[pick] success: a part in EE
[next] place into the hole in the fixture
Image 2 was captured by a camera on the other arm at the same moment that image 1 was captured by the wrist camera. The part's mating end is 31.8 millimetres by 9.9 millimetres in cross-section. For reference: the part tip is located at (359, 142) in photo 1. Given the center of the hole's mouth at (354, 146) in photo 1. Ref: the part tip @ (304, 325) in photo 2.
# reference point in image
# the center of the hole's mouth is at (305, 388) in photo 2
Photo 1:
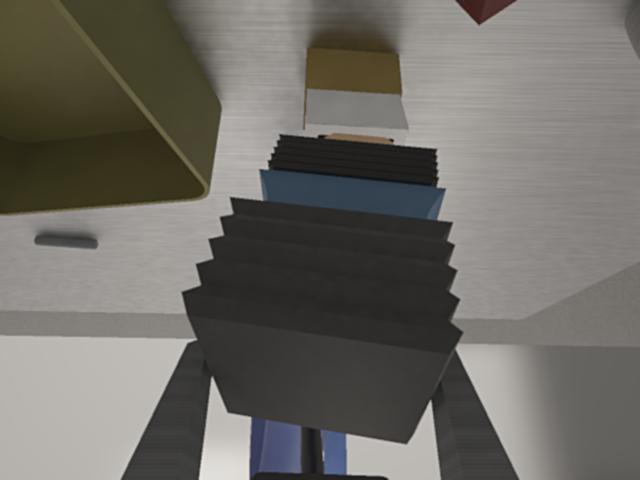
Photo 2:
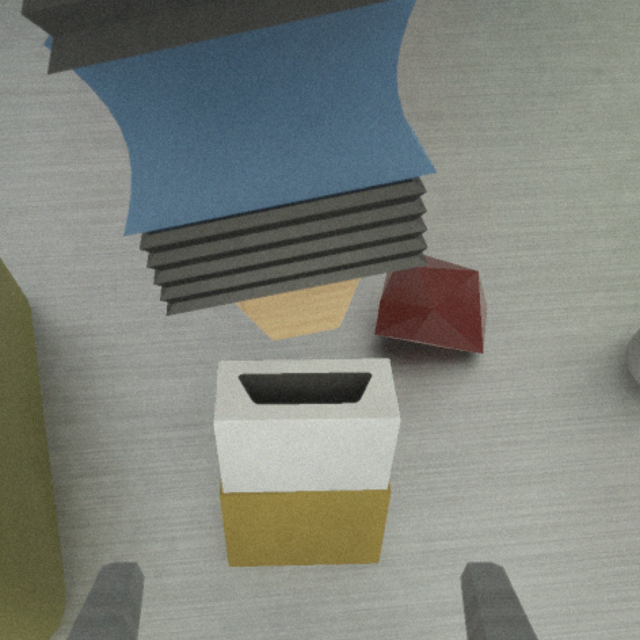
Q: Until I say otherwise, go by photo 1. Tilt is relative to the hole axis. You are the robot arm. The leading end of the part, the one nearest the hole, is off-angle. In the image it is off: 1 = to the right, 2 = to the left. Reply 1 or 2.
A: 1
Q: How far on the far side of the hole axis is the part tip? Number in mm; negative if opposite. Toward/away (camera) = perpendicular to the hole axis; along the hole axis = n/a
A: -9.5
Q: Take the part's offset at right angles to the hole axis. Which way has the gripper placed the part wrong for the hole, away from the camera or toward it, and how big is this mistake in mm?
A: Toward the camera, 9.5 mm.
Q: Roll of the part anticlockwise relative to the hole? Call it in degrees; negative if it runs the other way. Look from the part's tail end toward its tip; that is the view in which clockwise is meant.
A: 4
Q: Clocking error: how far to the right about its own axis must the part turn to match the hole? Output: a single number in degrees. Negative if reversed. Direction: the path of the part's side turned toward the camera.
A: 4
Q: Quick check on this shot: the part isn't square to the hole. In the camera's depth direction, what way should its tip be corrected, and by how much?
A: Toward the camera, 4°
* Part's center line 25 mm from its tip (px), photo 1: (352, 181)
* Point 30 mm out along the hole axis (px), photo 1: (359, 194)
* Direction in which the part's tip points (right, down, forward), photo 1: [0.17, -0.71, 0.69]
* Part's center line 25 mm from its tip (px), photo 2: (285, 231)
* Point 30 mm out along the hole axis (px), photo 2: (308, 284)
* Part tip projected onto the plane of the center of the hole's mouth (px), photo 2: (303, 359)
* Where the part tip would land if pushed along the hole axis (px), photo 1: (357, 126)
